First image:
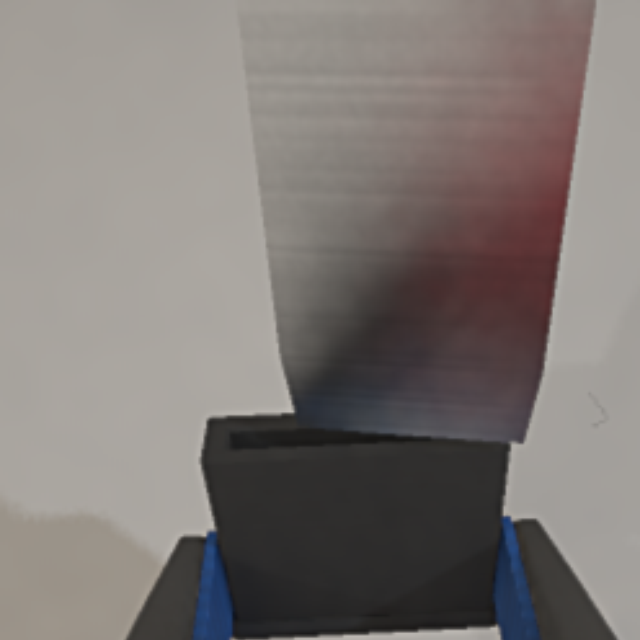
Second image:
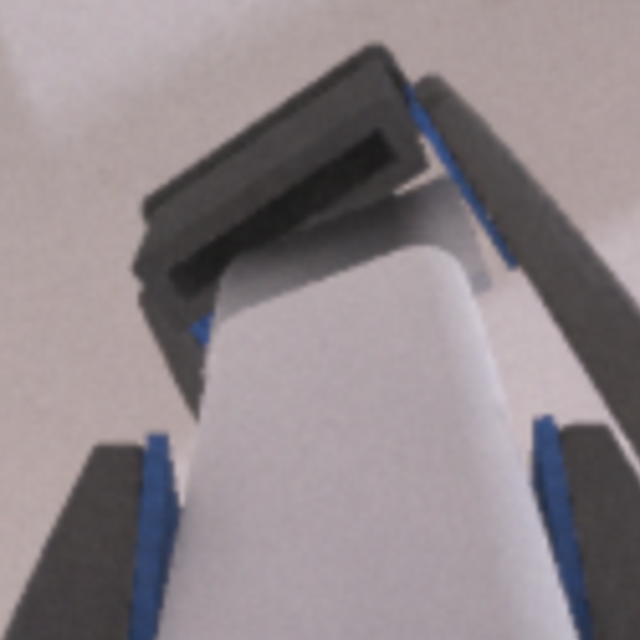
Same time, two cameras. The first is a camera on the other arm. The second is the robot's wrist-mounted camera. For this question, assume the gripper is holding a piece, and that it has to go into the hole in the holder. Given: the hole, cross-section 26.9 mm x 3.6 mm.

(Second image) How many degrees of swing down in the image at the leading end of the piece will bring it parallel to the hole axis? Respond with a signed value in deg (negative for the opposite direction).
0
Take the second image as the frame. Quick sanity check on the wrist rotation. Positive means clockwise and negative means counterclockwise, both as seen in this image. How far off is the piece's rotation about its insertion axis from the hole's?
12°
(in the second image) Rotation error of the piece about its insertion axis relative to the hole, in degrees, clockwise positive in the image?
+12
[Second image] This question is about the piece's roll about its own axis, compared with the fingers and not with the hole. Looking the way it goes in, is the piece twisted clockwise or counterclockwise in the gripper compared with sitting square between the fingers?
It's twisted counterclockwise in the gripper.
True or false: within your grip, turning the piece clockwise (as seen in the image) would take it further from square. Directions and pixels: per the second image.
False
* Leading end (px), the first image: [409, 432]
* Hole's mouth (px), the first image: [354, 432]
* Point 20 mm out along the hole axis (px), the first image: [344, 237]
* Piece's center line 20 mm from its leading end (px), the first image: [410, 227]
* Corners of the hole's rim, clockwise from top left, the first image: [229, 429], [478, 417], [483, 436], [227, 448]
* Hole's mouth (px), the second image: [278, 217]
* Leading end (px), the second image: [341, 219]
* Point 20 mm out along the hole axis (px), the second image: [273, 271]
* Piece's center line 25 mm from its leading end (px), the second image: [344, 289]
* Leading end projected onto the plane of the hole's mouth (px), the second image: [340, 214]
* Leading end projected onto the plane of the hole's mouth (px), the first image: [409, 447]
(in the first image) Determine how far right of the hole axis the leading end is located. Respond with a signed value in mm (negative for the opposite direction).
5.7
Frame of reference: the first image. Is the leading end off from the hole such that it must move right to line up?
No
